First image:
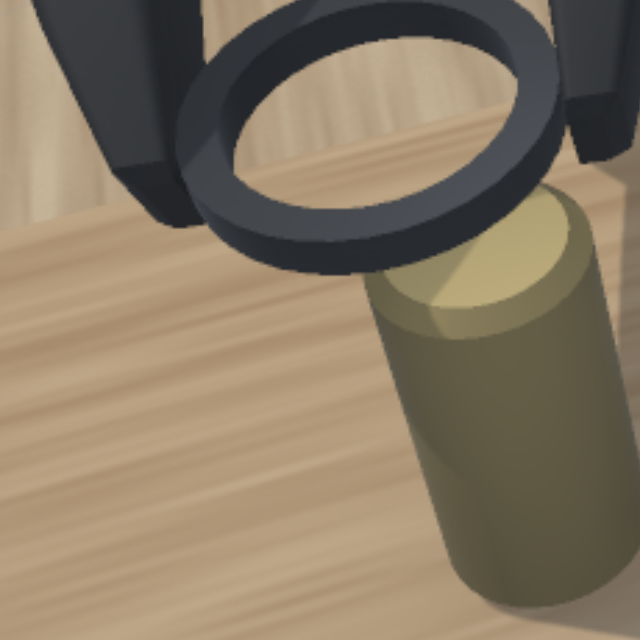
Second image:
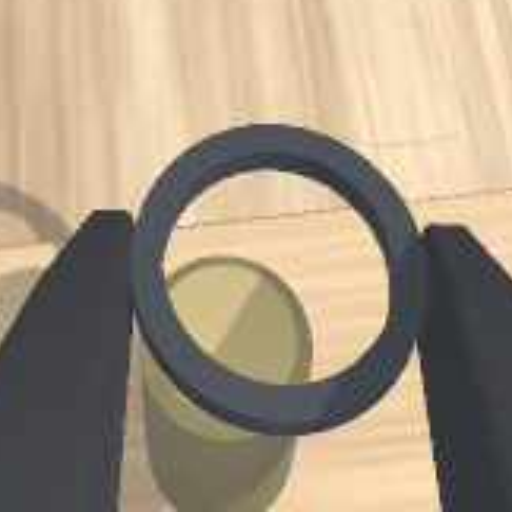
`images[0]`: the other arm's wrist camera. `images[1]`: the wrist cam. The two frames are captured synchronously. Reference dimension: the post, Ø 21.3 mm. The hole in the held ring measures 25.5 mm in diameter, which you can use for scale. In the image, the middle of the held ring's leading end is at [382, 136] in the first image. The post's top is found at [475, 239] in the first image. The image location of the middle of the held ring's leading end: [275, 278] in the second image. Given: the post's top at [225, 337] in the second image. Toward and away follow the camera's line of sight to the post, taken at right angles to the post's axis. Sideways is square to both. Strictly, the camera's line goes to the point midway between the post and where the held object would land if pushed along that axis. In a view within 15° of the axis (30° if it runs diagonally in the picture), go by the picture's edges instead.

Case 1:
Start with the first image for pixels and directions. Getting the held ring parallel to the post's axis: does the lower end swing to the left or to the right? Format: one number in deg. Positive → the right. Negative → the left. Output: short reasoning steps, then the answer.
Lower end at [382, 136]
10 mm back along its center line: [353, 55]
If it were straight, that would be at [358, 52]
The difference has a component of 5.1 px to the left
At about 12.29 px/mm, that's 5.1 / 12.29 = 0.4 mm
Its tail end leans asin(0.4 / 10) = 2° that way, so its lower end points to the right
Answer: -2

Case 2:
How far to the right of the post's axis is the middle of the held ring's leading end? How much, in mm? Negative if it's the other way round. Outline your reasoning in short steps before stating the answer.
Lower end at [382, 136], post at [475, 239]
Gap along the axis ≈ 15.8 mm
Pushed straight on, it lands at [417, 259]
Its miss has a component of 61.0 px to the left
Scale that way ≈ 11.17 px/mm
Offset = 61.0 / 11.17 = 5.5 mm
Answer: -5.5

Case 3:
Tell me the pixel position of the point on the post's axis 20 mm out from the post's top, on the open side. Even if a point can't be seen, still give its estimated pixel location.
[434, 82]

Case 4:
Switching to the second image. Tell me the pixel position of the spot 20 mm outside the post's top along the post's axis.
[228, 274]

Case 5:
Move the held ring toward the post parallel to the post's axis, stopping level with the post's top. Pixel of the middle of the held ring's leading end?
[269, 327]

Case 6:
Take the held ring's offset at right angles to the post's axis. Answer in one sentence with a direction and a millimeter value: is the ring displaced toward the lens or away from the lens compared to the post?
It is displaced 1.9 mm away from the lens.

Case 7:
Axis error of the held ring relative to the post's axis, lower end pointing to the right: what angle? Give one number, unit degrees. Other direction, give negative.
-2

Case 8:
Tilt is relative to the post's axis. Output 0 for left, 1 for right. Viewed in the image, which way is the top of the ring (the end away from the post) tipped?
1
